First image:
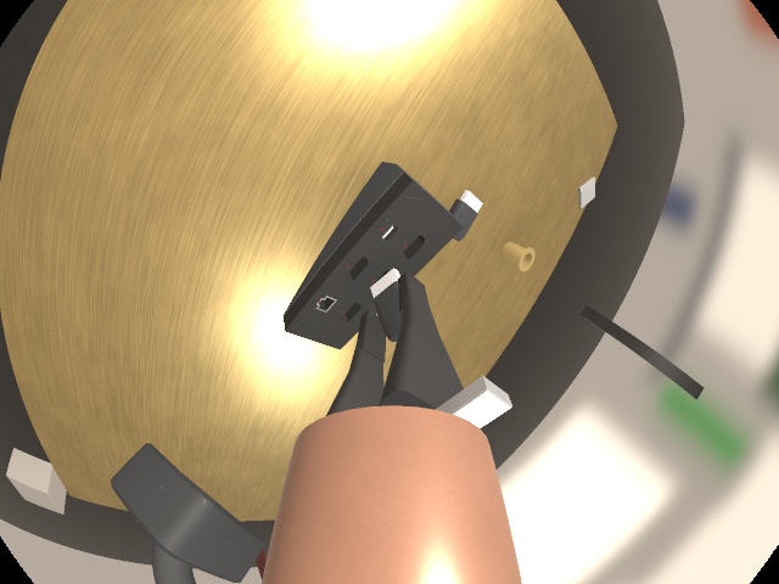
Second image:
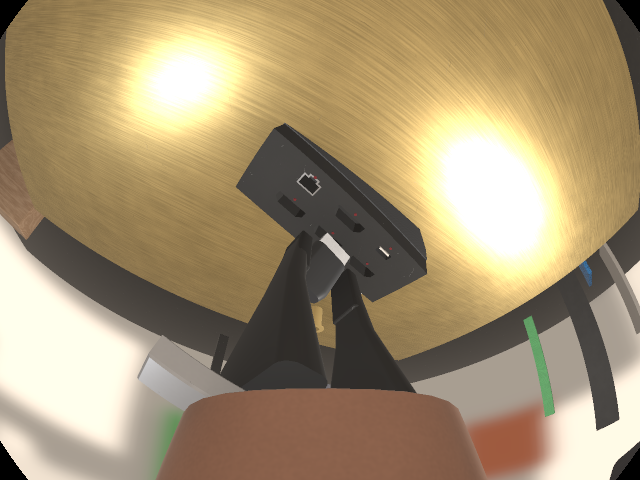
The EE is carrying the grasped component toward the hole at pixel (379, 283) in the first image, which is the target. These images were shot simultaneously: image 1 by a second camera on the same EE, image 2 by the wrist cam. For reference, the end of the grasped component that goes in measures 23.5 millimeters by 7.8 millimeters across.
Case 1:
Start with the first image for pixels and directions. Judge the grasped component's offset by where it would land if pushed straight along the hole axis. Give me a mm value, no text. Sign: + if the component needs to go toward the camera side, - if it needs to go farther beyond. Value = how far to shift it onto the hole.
-6.6
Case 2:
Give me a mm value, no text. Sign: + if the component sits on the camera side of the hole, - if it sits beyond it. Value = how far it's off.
6.6
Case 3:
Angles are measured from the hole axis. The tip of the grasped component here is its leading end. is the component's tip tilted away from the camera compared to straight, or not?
no
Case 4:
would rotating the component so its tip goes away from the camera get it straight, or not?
yes
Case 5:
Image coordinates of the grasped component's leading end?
(385, 279)
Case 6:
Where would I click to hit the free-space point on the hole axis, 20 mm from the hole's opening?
(386, 302)
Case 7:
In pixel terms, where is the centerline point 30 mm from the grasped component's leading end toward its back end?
(398, 314)
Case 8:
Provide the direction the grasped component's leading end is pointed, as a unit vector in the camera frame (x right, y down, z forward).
[-0.30, -0.80, 0.52]
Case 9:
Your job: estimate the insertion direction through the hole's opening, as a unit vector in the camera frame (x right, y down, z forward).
[-0.30, -0.65, 0.70]
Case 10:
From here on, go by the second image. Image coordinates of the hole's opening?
(326, 238)
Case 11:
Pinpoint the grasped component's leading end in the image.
(335, 246)
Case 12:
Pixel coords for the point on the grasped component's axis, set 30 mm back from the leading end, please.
(314, 274)
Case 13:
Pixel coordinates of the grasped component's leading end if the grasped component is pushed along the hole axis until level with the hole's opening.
(337, 242)
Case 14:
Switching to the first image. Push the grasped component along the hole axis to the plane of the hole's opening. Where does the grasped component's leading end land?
(383, 274)
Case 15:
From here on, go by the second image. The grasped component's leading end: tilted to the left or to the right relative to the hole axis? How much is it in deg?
right, 12.0°
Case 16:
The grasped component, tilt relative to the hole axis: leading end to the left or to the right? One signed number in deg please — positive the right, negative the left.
12.0
